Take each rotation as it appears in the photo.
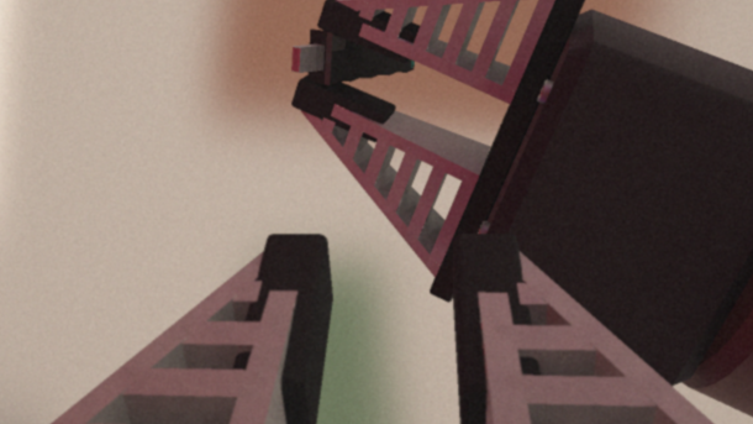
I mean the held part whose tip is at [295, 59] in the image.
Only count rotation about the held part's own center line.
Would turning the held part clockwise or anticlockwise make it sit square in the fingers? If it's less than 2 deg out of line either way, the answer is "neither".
Clockwise
